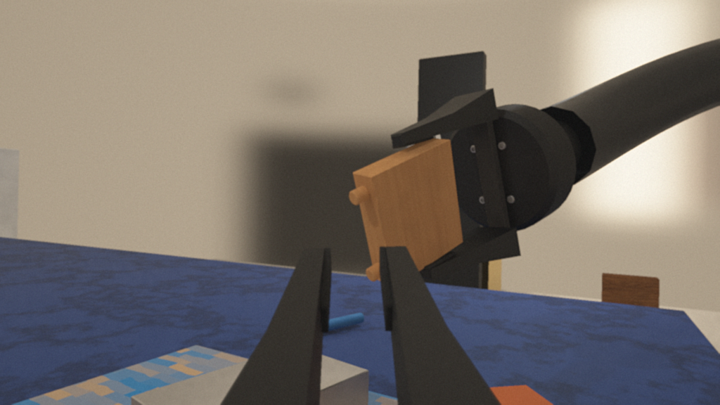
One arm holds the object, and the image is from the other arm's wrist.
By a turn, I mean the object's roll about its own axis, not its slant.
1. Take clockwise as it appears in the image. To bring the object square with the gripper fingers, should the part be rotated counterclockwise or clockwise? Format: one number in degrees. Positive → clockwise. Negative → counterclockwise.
-10.7
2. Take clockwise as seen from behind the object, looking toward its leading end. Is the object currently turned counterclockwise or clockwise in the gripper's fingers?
counterclockwise
